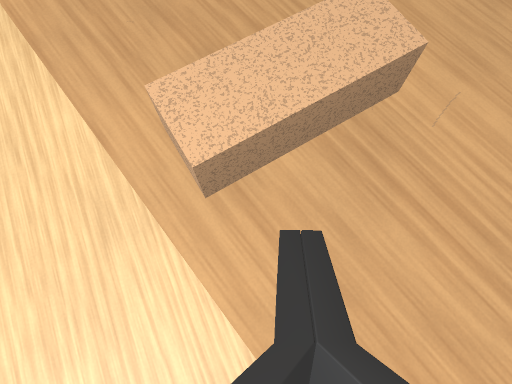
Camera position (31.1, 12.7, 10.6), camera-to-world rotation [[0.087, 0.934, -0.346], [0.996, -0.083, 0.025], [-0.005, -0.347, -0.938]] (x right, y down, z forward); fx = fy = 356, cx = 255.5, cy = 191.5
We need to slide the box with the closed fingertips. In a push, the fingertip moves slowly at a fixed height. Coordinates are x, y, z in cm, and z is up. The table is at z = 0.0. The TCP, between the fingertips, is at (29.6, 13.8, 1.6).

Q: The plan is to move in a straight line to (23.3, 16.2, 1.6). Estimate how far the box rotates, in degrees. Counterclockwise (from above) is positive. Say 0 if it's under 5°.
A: 24

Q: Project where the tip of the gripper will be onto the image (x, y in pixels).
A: (348, 52)

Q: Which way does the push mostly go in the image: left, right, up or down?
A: up
